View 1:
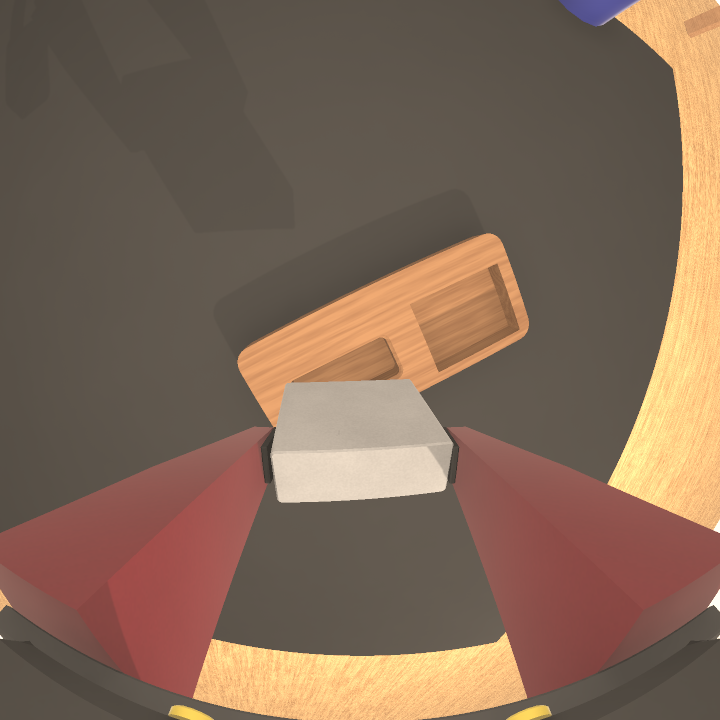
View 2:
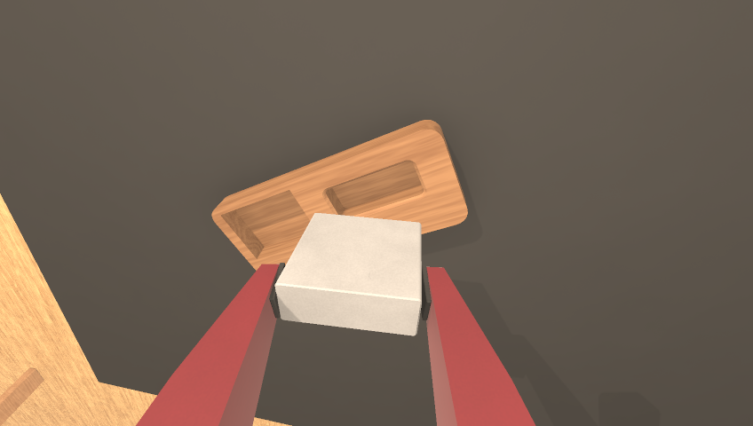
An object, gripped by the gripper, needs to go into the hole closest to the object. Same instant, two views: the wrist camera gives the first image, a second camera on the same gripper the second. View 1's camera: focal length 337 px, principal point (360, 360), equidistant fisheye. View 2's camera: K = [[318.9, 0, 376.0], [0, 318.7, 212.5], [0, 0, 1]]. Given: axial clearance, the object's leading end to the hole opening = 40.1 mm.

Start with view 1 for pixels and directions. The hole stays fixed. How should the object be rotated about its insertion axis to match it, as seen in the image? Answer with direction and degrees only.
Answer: counterclockwise 26 degrees

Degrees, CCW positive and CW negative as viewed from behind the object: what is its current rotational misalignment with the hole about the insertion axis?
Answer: -26°

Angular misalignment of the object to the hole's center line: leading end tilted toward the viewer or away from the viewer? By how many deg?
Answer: toward, 4°

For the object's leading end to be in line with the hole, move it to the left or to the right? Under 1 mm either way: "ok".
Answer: ok

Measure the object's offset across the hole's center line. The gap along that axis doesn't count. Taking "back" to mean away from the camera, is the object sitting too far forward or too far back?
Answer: too far forward

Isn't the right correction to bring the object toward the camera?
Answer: No
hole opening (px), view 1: (345, 378)
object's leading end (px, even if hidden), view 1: (349, 401)
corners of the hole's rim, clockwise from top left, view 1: (288, 383), (384, 335), (401, 373), (308, 418)
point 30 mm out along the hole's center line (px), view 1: (349, 397)
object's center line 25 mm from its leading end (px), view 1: (354, 428)
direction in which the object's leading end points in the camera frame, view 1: [-0.12, -0.32, 0.94]
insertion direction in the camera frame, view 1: [-0.10, -0.25, 0.96]
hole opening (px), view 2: (373, 193)
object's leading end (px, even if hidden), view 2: (366, 233)
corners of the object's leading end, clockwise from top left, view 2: (315, 212), (420, 222), (416, 252), (317, 242)
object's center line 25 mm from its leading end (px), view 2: (359, 262)
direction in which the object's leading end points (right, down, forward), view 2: [0.11, -0.51, 0.85]
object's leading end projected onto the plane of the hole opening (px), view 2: (374, 195)
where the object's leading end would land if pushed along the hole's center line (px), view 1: (344, 376)

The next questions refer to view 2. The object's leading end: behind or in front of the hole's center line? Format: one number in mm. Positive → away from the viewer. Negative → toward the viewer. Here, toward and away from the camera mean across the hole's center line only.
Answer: +1.3

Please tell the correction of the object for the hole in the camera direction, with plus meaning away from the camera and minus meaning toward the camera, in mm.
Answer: -1.3 mm
